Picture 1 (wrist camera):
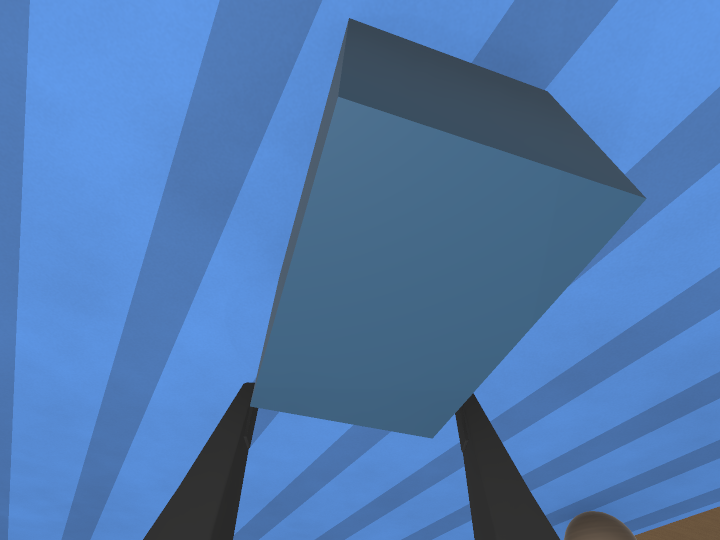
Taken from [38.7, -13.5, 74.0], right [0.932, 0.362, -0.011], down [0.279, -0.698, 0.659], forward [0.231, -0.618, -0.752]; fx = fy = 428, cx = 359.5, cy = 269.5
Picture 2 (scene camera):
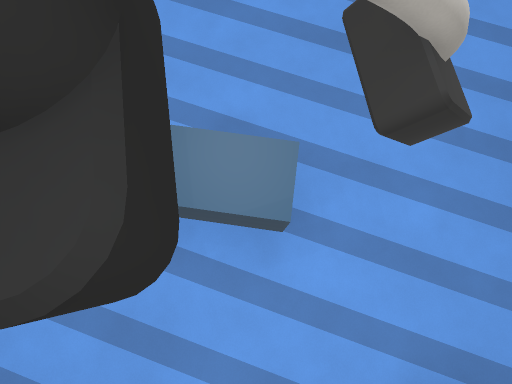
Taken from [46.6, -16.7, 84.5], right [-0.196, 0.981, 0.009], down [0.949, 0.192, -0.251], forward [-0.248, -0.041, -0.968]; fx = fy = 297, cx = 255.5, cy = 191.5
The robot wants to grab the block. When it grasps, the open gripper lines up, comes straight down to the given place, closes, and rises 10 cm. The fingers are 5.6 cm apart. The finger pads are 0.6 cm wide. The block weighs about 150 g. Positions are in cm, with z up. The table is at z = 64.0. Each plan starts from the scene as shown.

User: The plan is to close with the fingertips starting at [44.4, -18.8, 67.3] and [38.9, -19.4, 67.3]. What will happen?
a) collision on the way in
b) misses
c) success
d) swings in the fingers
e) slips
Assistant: c

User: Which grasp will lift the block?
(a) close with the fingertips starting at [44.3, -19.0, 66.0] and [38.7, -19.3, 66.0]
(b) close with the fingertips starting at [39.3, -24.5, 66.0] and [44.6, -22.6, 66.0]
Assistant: (a)

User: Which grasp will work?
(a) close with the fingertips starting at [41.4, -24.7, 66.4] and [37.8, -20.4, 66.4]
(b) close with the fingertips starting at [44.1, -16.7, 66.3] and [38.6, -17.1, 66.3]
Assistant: (b)

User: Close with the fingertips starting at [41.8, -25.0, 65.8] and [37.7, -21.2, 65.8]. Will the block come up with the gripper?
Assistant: No.

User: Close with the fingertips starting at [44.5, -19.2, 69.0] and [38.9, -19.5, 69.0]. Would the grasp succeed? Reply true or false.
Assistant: false

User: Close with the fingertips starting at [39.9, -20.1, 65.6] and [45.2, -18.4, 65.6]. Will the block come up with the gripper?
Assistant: No.

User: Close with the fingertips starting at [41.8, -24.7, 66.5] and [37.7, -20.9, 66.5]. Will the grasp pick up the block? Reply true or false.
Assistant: false

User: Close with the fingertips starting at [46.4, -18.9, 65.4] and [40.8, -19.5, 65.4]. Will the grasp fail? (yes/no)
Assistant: yes

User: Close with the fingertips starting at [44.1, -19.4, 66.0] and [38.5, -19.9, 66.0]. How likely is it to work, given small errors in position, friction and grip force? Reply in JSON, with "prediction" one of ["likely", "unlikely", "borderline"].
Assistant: {"prediction": "borderline"}
